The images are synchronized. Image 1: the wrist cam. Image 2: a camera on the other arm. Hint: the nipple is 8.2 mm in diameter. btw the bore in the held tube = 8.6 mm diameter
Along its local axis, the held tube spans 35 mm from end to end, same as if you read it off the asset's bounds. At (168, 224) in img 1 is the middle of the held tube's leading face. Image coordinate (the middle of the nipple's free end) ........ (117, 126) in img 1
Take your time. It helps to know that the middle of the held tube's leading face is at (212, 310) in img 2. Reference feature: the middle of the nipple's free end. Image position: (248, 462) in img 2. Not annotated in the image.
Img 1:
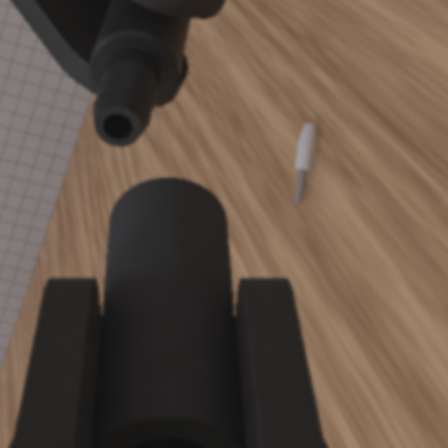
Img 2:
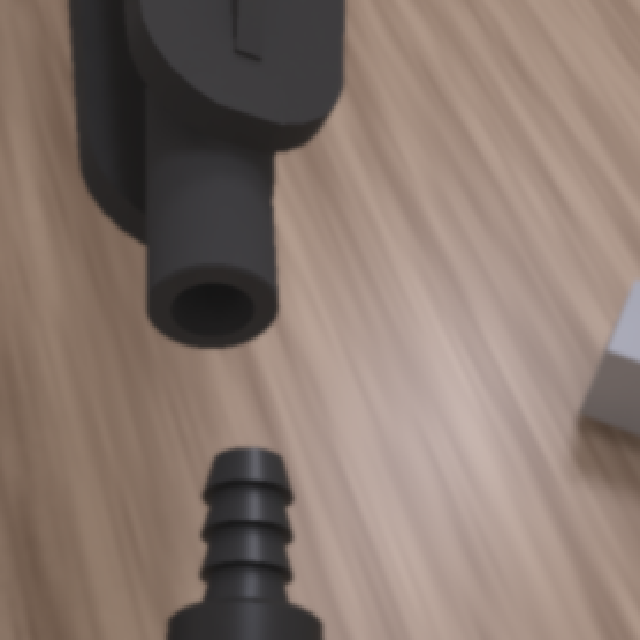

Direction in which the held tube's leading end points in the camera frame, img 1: [-0.01, -0.60, 0.80]
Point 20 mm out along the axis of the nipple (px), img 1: (91, 217)
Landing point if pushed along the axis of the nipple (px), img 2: (206, 498)
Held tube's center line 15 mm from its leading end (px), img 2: (209, 198)

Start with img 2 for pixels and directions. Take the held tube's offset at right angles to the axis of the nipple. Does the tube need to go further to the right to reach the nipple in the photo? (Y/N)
Y

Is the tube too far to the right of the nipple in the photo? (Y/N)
N
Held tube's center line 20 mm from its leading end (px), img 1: (168, 347)
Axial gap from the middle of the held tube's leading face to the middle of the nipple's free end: 20.8 mm

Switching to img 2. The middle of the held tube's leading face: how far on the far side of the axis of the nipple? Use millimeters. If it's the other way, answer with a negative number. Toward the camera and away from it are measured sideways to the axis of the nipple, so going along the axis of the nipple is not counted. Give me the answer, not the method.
8.3

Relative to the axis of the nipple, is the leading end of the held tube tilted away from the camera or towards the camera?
Towards

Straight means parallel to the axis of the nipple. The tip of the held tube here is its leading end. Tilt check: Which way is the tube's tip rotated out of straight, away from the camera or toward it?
The tip is rotated 6° toward the camera.
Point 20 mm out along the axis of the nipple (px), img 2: (252, 270)

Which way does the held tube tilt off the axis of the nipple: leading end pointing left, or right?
Right

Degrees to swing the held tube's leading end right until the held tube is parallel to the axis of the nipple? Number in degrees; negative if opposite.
-3
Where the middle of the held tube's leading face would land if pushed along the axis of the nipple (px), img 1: (185, 128)
